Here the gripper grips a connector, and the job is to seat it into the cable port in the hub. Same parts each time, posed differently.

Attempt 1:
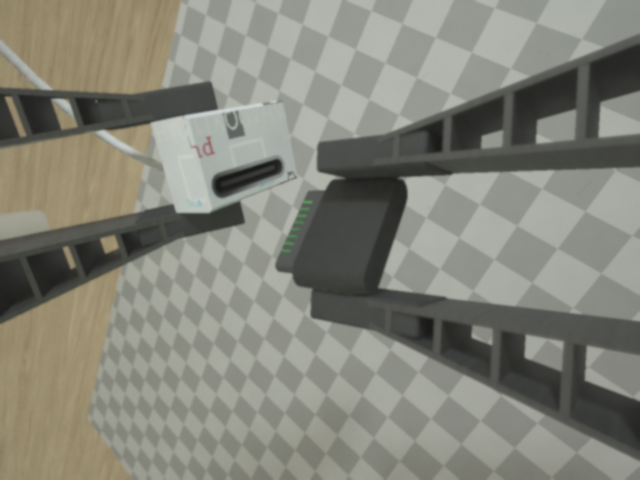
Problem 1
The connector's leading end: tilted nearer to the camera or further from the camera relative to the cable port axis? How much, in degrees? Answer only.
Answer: 0°
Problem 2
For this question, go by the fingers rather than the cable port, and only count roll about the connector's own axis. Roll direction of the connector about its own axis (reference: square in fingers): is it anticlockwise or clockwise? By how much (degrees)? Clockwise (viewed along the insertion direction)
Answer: 32° clockwise
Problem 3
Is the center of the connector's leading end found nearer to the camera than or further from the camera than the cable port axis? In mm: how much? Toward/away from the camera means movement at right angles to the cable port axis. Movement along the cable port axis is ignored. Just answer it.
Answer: 6.3 mm further
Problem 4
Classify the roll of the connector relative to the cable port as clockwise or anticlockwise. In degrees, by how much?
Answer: 38° anticlockwise
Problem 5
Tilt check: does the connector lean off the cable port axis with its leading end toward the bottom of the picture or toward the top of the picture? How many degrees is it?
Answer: 0°
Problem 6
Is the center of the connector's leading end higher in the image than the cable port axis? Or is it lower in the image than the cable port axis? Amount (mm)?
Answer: 16.7 mm lower
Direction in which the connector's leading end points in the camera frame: [-0.80, -0.05, 0.60]

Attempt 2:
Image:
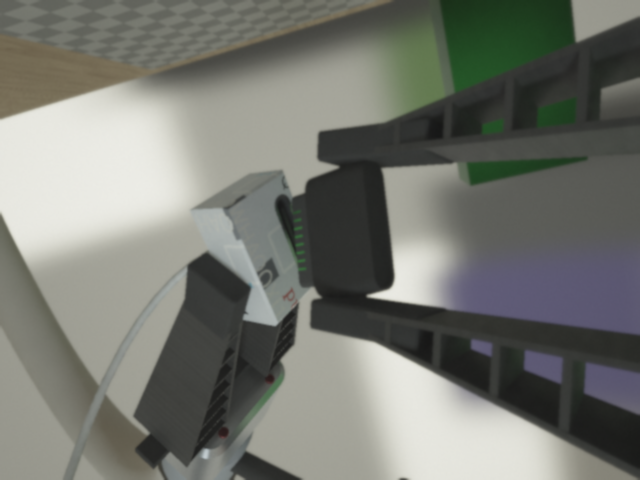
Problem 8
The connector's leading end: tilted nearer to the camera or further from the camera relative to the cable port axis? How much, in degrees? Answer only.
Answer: 9° further
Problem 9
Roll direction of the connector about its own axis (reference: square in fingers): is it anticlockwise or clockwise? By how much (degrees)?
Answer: 1° anticlockwise
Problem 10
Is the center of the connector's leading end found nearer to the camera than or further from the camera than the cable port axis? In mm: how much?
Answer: 2.1 mm nearer
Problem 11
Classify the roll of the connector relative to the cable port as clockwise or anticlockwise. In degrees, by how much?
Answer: 31° clockwise
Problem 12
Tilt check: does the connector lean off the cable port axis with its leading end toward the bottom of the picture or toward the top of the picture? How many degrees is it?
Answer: 9° down
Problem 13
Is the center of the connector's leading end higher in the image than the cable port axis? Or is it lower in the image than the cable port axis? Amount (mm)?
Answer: 0.3 mm lower
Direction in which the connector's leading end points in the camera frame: [-0.67, 0.14, 0.73]

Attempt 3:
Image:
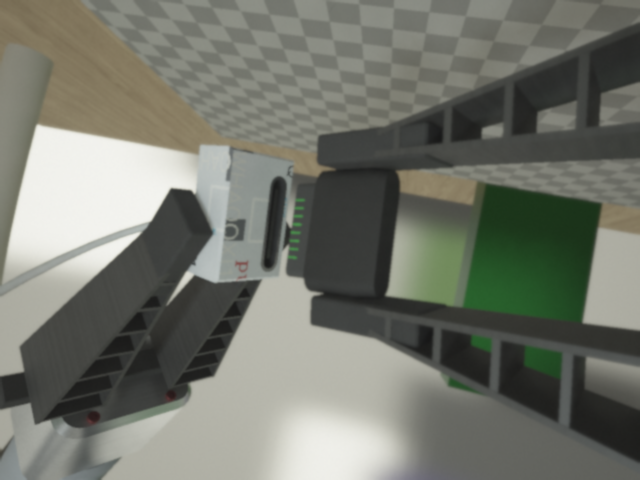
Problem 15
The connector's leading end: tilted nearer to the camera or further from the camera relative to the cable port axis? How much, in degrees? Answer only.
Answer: 3° nearer
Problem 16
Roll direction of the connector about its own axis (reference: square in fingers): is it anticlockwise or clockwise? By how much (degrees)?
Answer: 9° clockwise
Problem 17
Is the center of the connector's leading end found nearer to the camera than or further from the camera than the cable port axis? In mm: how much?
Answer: 2.5 mm nearer
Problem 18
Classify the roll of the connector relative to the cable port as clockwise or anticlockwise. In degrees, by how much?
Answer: 9° clockwise
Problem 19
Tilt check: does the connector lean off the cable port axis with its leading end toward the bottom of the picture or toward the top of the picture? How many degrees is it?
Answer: 7° down
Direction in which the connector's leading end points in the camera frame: [-0.80, -0.05, 0.60]

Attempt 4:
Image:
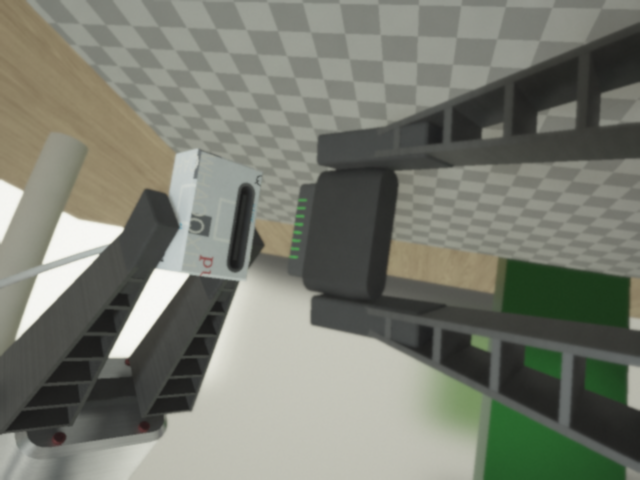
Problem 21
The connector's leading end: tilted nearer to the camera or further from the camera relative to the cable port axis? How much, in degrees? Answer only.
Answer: 2° nearer
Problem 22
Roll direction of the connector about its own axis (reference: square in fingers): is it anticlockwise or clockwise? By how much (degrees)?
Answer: 9° clockwise
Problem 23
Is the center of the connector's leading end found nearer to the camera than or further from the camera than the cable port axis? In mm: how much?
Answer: 2.5 mm further
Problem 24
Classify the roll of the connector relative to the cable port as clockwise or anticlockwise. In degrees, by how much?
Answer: 0°
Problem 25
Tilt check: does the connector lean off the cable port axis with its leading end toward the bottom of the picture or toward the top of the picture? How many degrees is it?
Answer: 1° up
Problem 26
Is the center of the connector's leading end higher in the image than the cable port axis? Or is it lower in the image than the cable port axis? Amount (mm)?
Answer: 0.6 mm lower
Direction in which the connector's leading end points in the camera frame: [-0.73, -0.05, 0.68]

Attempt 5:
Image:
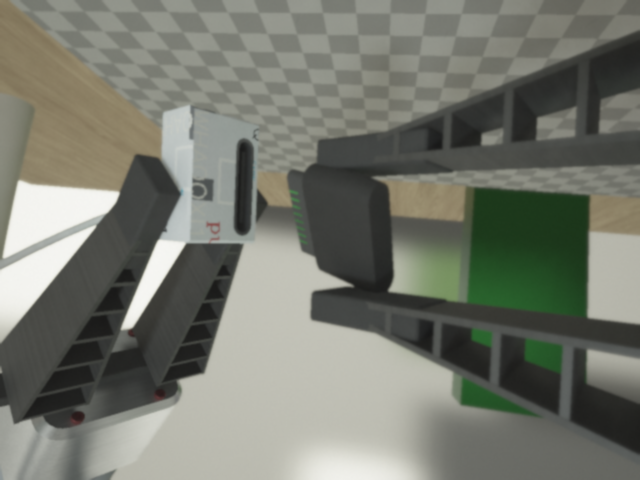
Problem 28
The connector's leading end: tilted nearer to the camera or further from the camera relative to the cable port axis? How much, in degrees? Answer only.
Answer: 2° further
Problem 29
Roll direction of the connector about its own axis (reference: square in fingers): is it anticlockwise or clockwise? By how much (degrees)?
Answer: 31° anticlockwise
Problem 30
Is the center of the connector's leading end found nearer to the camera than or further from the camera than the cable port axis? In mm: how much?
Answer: 4.3 mm further
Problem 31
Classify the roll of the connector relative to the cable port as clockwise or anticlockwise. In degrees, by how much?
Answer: 31° anticlockwise
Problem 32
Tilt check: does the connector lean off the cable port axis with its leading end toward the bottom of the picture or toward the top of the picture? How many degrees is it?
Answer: 14° up
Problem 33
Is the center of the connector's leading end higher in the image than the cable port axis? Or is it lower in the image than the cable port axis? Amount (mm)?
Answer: 8.3 mm lower
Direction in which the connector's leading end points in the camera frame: [-0.72, -0.29, 0.63]

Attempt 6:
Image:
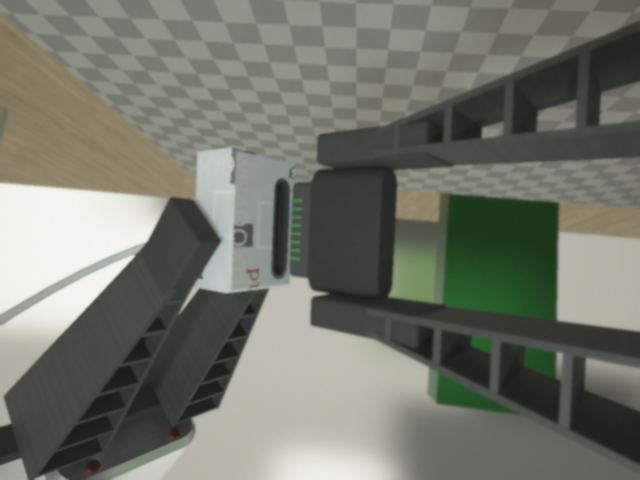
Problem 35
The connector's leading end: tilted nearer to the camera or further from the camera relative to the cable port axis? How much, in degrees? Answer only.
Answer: 0°
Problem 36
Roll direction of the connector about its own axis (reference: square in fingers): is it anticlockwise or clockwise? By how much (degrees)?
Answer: 0°
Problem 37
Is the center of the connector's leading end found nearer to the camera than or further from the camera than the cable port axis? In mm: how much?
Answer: 0.0 mm
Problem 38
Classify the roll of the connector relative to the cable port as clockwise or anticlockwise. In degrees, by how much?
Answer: 0°
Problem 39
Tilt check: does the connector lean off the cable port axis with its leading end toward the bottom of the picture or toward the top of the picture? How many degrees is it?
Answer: 0°
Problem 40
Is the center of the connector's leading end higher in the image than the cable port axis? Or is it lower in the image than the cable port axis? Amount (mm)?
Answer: 0.0 mm
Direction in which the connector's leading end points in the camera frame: [-0.80, -0.05, 0.60]

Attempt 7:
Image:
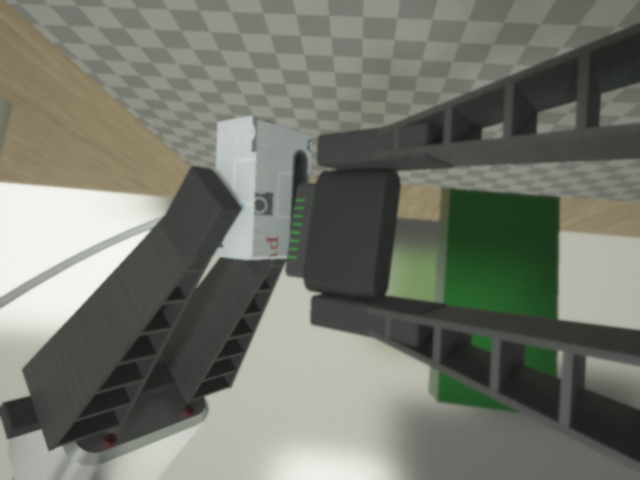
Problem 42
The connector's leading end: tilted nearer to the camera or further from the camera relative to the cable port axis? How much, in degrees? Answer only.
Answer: 0°
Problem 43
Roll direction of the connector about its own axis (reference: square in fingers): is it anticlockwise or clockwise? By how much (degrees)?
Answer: 9° clockwise
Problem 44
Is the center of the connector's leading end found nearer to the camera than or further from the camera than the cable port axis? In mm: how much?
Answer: 4.7 mm nearer
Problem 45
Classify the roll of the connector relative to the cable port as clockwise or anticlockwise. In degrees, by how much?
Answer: 9° clockwise
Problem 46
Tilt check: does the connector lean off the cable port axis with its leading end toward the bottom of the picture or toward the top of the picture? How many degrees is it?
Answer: 0°
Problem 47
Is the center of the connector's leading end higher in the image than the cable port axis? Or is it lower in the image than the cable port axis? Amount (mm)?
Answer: 9.1 mm lower
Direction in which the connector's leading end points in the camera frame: [-0.80, -0.05, 0.60]

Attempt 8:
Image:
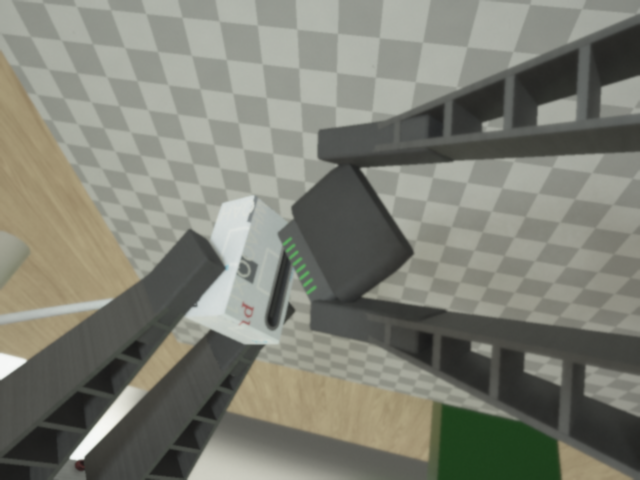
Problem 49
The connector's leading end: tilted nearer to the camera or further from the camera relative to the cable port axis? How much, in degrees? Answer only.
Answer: 7° nearer
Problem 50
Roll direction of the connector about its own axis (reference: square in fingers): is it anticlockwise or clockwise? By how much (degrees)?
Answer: 11° clockwise
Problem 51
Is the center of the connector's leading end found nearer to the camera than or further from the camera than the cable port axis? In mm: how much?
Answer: 6.8 mm nearer
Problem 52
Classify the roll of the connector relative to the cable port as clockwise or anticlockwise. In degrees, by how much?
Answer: 20° anticlockwise
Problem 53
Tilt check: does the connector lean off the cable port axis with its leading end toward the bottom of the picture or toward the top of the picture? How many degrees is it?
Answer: 29° down
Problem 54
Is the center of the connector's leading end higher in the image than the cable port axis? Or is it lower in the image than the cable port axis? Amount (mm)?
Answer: 3.5 mm higher
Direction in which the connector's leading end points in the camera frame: [-0.72, 0.59, 0.37]
